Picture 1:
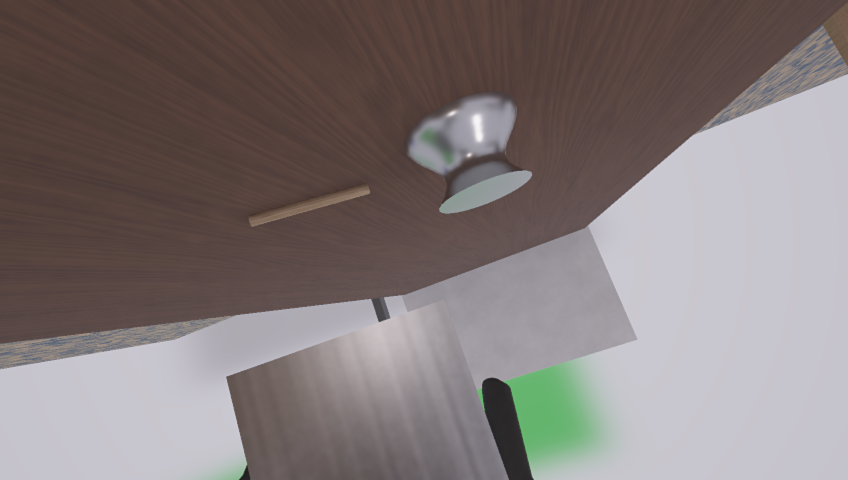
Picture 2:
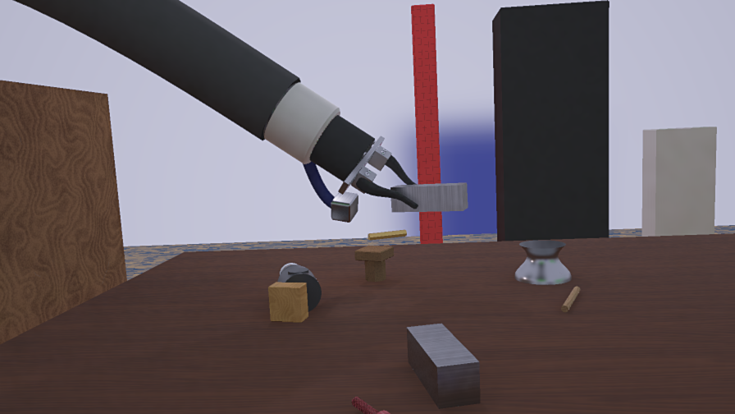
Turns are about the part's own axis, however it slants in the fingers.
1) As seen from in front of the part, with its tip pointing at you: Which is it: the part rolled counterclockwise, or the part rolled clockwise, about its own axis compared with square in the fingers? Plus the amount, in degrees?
clockwise, 19.3°

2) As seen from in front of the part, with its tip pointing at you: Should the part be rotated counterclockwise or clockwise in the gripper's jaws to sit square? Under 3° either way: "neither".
counterclockwise

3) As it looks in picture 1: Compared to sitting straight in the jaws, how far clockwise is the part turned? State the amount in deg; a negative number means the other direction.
-19.3
